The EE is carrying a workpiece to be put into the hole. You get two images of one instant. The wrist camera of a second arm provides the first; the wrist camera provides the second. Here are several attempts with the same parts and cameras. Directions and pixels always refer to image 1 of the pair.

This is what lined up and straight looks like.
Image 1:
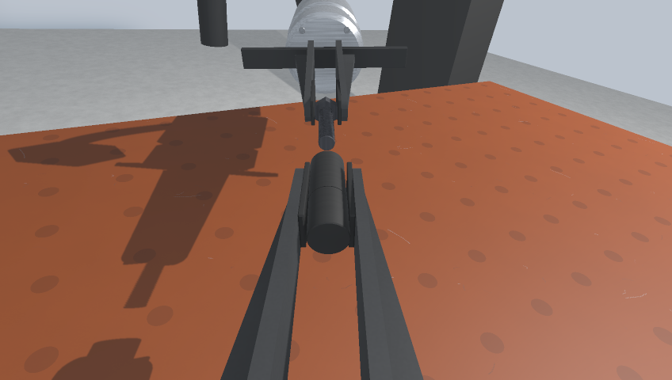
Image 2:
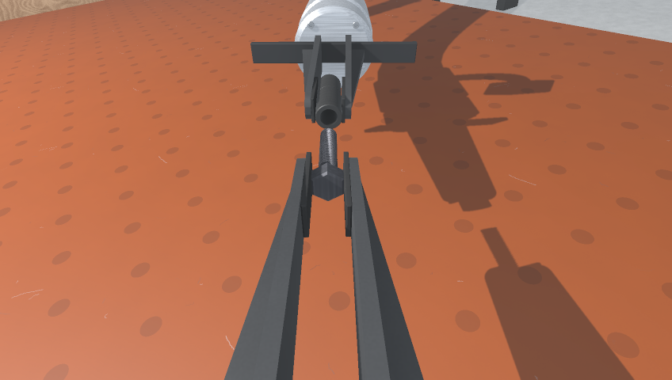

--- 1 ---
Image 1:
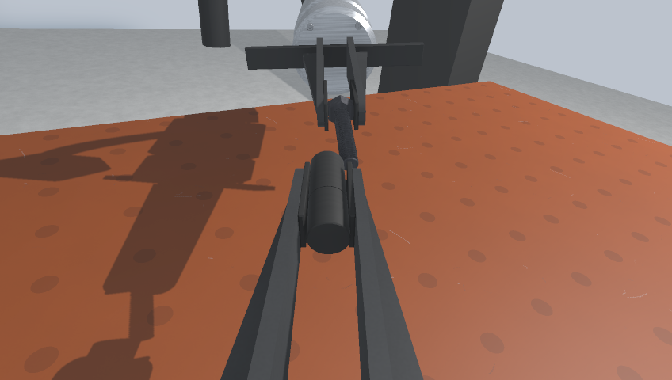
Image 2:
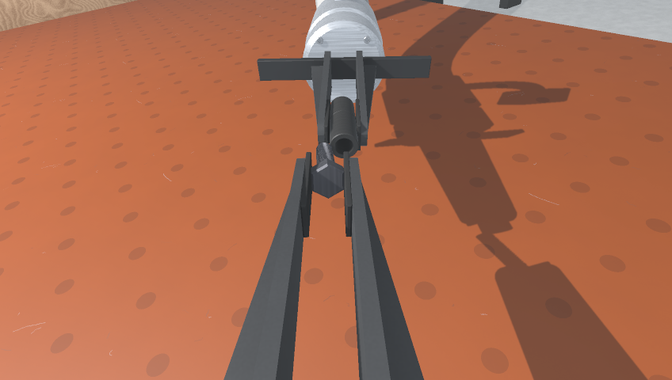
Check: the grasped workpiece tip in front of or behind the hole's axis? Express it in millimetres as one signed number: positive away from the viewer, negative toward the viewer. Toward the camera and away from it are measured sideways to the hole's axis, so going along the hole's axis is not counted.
+1.6
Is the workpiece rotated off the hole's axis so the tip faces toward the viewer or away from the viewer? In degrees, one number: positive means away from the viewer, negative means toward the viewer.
+14
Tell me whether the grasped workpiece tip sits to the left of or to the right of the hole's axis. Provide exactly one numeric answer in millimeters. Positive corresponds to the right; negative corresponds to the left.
+9.6
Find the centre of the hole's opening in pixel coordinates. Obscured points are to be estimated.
[327, 164]

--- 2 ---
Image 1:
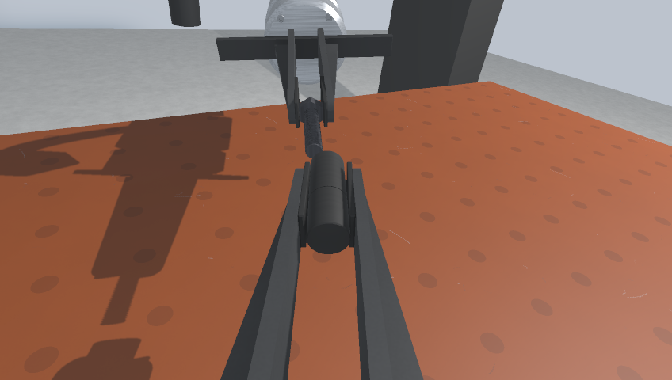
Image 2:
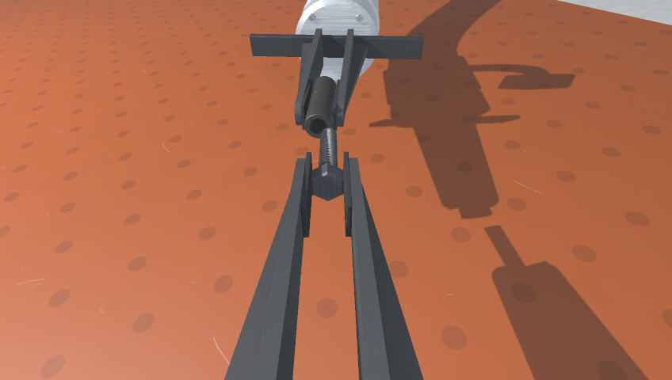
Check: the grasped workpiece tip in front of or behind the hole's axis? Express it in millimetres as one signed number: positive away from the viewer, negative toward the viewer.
-1.0
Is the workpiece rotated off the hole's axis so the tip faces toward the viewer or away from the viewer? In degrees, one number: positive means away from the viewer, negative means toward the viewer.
+4
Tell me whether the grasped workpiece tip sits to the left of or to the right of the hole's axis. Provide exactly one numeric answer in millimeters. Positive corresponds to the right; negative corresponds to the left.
-5.7
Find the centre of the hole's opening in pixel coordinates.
[327, 164]

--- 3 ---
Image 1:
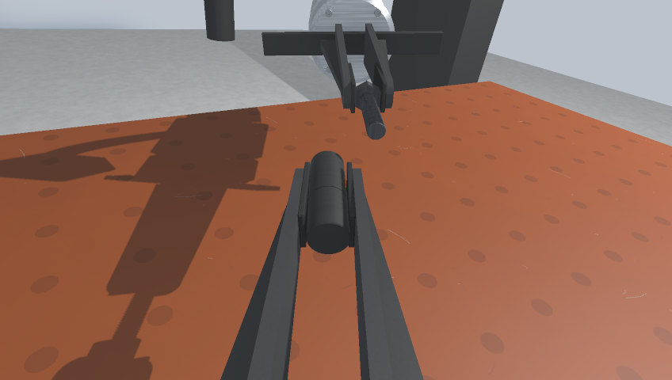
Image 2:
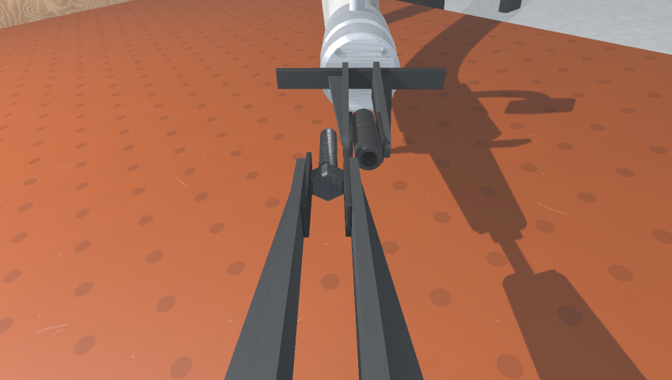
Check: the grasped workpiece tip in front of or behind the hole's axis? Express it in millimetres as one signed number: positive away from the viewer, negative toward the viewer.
-11.6
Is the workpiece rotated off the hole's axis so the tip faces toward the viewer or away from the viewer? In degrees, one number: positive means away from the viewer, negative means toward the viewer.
0
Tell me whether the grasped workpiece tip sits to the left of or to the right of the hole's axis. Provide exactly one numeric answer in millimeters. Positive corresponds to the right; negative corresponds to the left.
+22.0
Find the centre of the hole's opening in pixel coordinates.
[327, 164]

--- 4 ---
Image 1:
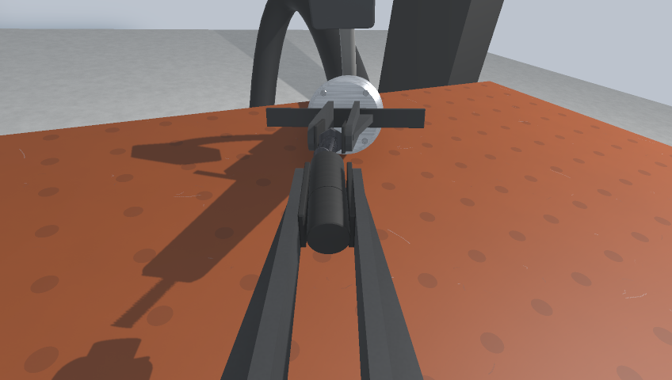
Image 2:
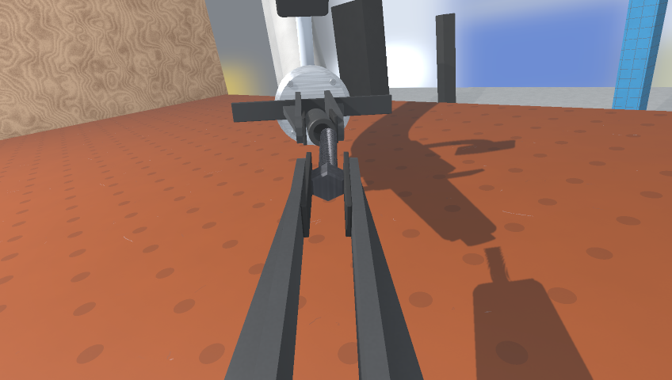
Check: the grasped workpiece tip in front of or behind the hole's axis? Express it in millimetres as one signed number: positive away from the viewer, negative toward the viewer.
0.0
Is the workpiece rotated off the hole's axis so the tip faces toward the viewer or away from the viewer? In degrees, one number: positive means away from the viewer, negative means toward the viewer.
-18
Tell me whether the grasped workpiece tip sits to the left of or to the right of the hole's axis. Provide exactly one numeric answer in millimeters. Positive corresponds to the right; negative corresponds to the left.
-2.2
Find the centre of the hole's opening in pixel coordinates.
[327, 164]
